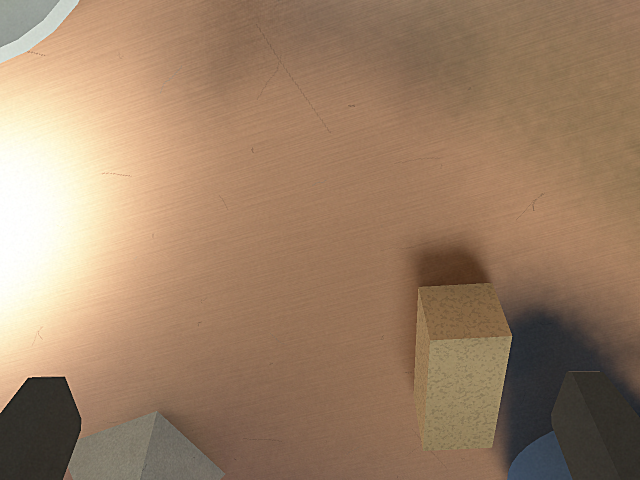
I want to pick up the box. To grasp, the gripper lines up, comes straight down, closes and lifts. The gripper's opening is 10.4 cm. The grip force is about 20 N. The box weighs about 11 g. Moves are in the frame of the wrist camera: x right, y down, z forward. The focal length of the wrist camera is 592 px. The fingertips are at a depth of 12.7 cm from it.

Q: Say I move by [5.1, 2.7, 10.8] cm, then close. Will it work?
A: Yes
